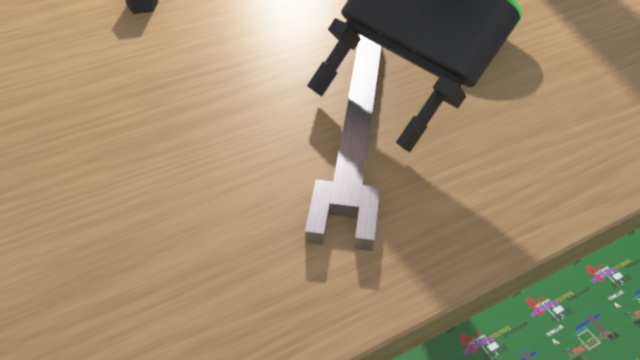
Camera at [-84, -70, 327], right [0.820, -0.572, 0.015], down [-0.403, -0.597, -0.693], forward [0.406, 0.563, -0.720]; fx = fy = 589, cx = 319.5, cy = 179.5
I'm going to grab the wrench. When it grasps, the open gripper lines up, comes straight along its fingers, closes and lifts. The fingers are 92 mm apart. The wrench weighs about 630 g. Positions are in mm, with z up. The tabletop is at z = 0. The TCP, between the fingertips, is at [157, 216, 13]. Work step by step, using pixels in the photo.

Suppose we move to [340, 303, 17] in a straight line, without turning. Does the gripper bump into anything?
Path of the gripper's tip: [356, 118] to [446, 5]
Height above the table: 13 mm to 17 mm
After 54 mm, a finger hits the wrench at [356, 56].
Answer: Yes
